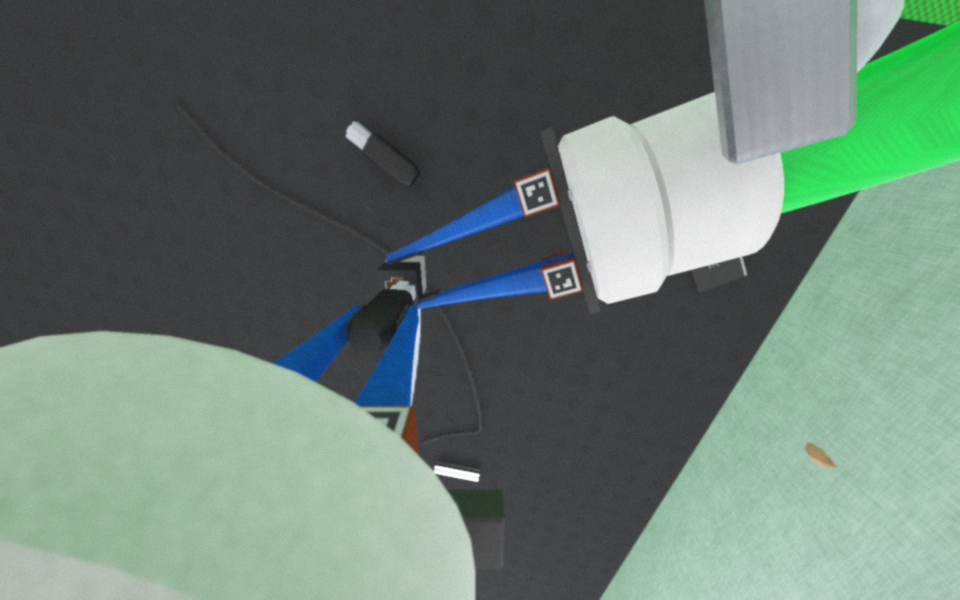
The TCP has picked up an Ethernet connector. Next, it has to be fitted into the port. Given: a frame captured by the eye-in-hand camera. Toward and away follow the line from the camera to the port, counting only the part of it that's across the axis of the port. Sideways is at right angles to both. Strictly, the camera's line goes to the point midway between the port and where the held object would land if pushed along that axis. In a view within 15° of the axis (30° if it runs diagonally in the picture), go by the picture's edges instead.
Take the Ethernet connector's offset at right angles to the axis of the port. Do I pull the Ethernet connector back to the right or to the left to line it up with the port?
left

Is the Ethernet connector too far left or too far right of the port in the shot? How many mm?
Right, 3.7 mm

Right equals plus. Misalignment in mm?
3.7 mm

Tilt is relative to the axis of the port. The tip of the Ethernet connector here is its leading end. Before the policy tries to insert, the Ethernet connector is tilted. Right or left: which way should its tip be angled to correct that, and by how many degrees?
Left, 4 degrees

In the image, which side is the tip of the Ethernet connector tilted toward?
Right
